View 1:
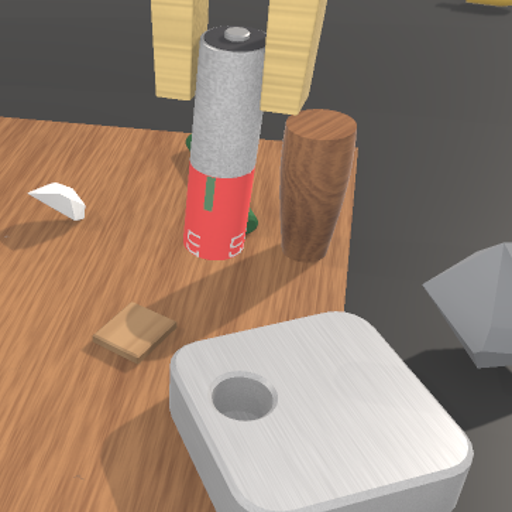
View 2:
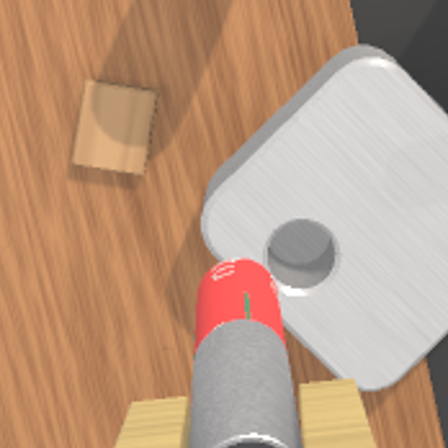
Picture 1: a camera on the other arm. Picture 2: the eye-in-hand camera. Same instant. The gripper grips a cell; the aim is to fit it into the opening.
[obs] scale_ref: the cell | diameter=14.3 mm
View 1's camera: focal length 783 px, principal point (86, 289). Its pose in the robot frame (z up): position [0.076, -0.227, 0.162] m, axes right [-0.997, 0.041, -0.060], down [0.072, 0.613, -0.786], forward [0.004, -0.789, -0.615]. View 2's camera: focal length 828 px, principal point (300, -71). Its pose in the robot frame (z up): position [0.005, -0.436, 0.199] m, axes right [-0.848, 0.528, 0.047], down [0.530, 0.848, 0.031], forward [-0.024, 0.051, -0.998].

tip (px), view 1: (213, 243)
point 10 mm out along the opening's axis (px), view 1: (245, 366)
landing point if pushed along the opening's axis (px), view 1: (207, 357)
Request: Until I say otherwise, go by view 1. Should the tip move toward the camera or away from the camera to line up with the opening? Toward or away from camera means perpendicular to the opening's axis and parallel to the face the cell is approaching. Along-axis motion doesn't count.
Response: toward
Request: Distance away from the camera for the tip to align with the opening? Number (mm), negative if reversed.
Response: -12.9
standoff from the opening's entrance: 36.8 mm
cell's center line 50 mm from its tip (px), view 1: (236, 37)
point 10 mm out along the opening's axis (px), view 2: (303, 278)
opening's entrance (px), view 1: (242, 395)
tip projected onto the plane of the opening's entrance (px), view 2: (242, 218)
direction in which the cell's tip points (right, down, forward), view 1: [0.01, 0.77, 0.63]
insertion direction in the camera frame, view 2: [-0.05, -0.03, 1.00]
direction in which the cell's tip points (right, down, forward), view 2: [-0.10, -0.02, 0.99]
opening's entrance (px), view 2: (301, 257)
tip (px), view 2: (237, 297)
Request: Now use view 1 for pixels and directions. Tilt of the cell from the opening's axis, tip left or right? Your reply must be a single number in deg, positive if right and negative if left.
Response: -3
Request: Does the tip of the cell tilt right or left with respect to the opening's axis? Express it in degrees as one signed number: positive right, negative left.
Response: -3
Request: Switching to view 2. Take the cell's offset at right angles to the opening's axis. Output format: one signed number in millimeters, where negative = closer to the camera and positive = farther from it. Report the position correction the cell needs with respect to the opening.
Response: 9.5
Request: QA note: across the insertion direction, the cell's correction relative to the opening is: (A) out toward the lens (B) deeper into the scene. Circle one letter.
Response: B
